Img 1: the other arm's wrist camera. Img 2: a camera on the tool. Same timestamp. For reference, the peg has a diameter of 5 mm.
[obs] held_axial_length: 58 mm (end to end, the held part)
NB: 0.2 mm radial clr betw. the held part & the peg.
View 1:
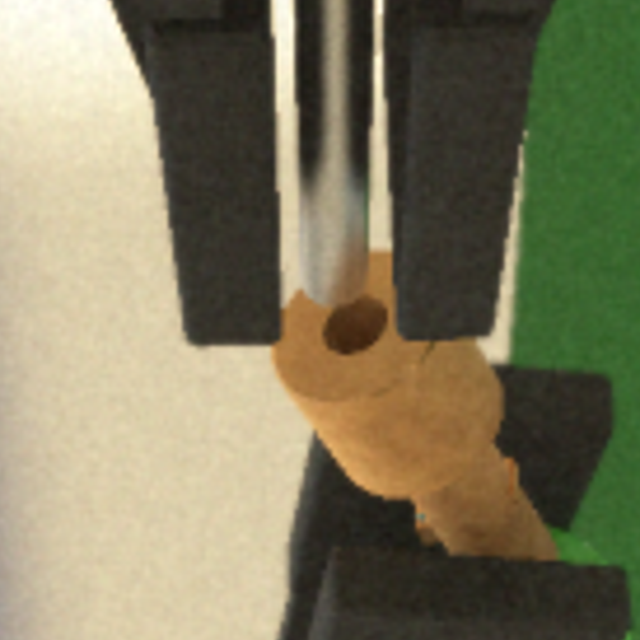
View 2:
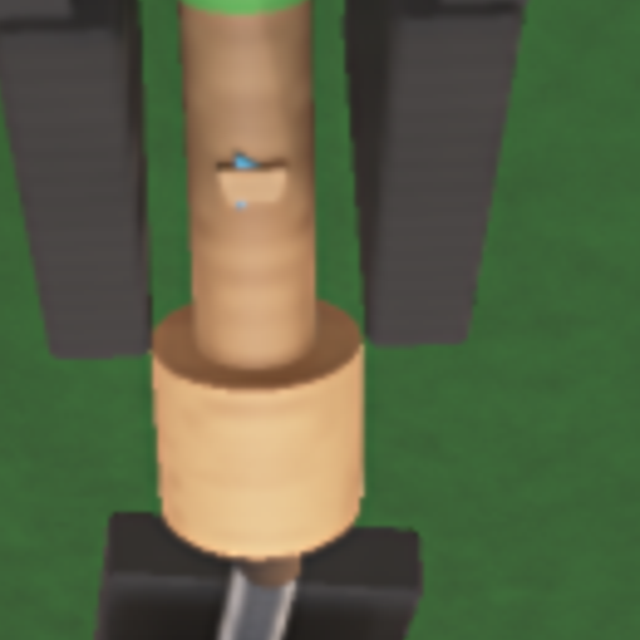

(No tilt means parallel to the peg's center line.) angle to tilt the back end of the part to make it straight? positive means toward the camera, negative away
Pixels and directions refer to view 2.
+21.4°
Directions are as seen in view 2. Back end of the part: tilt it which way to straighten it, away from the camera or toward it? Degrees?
Toward the camera, 21.4°
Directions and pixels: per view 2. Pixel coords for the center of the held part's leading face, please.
[261, 504]
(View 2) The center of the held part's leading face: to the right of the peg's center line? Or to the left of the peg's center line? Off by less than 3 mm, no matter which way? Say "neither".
neither
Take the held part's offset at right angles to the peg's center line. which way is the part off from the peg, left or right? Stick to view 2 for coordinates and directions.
left
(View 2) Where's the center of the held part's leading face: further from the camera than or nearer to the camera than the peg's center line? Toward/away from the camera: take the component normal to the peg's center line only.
Further
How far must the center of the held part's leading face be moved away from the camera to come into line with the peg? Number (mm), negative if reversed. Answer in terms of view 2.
-1.3
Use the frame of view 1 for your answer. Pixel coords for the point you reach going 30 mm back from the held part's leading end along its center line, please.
[486, 523]
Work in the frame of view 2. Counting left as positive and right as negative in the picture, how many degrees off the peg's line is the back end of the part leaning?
12.8°
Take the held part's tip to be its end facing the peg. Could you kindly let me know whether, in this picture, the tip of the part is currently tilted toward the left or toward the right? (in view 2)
The tip is tilted toward the right.
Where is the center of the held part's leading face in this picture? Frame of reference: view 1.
[355, 324]
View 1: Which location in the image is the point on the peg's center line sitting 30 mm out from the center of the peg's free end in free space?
[333, 462]
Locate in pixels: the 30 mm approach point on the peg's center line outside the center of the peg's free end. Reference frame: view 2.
[332, 299]
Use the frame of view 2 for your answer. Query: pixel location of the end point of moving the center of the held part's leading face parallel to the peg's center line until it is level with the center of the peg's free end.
[252, 541]
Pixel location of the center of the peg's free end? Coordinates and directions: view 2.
[268, 559]
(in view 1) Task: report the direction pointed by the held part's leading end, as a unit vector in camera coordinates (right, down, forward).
[-0.39, -0.42, -0.82]
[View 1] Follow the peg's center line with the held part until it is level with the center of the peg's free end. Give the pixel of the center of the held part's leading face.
[356, 290]
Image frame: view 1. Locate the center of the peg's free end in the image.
[333, 277]
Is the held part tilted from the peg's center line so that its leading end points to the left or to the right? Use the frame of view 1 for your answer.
Left
